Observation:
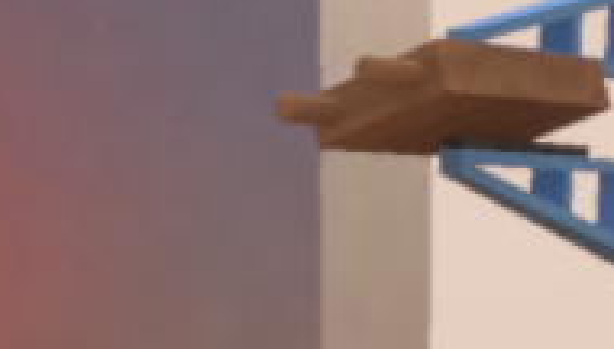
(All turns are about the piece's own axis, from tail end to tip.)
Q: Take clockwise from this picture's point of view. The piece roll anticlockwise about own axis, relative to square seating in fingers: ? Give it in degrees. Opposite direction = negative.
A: 20
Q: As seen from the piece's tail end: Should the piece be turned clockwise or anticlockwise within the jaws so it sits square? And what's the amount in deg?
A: Anticlockwise, 20 deg
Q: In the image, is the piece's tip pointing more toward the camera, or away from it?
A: Toward
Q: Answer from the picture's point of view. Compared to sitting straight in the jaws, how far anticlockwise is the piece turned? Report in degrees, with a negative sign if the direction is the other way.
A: 20
